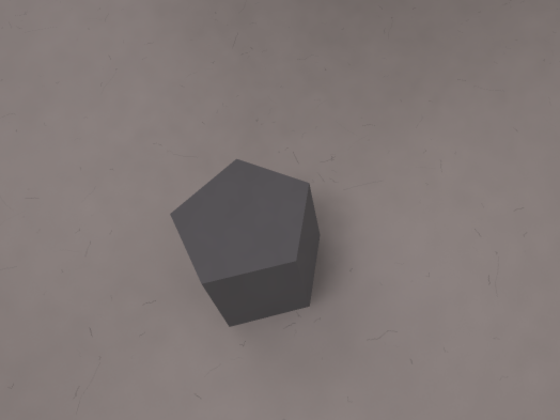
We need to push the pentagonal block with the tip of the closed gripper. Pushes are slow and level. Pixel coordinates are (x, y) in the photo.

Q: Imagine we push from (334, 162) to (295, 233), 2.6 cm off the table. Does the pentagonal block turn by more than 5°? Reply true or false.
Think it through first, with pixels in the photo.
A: In the photo, it goes mostly down.
The center of mass is at (254, 243). Projected to the push's height, it's at (251, 238).
The push's line passes right of the center of mass.
Pushing down, right of the center of mass, turns it clockwise.
Answer: true
